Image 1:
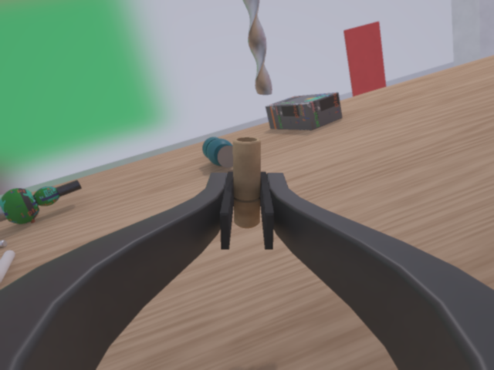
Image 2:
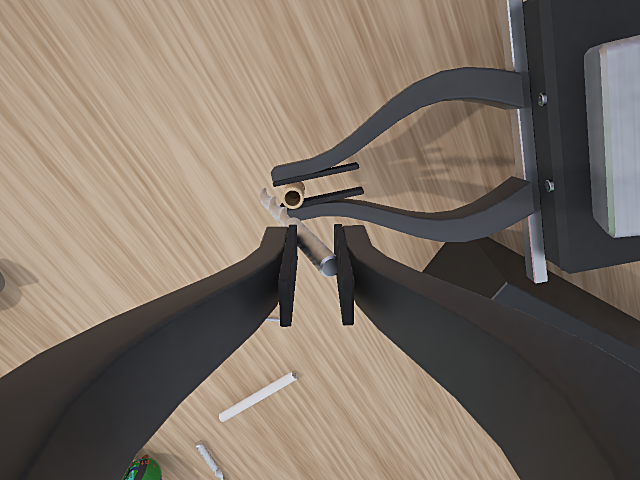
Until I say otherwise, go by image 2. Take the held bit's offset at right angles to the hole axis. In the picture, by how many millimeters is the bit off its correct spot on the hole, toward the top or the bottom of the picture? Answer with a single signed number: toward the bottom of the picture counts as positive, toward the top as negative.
-4 mm
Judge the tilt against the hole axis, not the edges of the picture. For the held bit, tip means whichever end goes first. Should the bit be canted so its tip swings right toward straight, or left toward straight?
Right
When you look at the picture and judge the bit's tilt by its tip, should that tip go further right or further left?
The tip should go further right.
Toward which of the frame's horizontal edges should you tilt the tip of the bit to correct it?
Toward the bottom edge
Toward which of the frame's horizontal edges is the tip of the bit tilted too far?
Toward the top edge
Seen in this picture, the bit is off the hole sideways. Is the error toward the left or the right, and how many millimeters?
Toward the left, 10 mm
